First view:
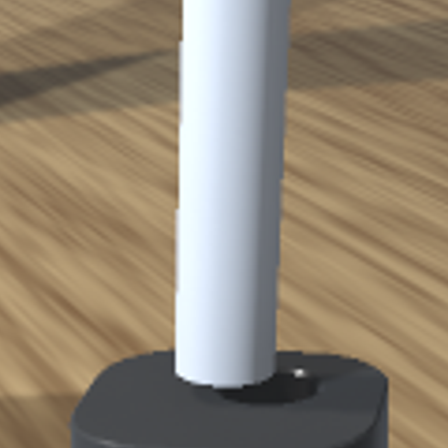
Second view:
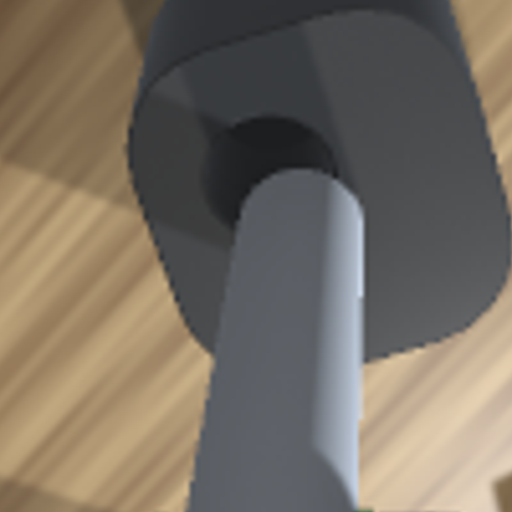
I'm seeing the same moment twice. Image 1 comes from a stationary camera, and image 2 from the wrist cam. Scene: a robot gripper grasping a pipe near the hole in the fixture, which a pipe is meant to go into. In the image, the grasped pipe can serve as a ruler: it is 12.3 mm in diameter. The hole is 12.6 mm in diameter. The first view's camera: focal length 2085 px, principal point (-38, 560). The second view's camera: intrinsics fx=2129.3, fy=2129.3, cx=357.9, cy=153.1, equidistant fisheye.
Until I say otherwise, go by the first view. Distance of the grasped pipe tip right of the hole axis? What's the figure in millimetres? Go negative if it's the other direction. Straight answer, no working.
-5.4

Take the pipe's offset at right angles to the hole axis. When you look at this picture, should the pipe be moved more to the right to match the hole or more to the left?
right

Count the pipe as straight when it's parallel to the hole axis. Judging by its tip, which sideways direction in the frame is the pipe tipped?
Left

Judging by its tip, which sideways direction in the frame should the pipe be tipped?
Right

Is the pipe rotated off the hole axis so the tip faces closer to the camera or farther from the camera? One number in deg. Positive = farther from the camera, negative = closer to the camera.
-1

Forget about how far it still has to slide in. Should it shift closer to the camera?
No
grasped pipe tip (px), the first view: (224, 369)
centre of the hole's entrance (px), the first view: (268, 385)
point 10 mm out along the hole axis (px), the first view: (267, 309)
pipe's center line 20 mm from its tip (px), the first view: (229, 212)
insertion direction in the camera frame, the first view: [0.07, 0.91, 0.42]
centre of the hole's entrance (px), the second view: (268, 177)
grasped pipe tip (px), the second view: (301, 228)
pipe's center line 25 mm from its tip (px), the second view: (291, 323)
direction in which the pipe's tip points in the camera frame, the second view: [0.01, -0.30, 0.95]
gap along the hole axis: 2.6 mm
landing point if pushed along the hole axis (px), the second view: (301, 218)
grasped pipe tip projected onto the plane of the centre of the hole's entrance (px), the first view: (224, 389)

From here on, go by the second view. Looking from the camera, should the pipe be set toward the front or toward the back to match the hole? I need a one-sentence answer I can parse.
It should be set toward the front.

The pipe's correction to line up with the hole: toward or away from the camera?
Toward
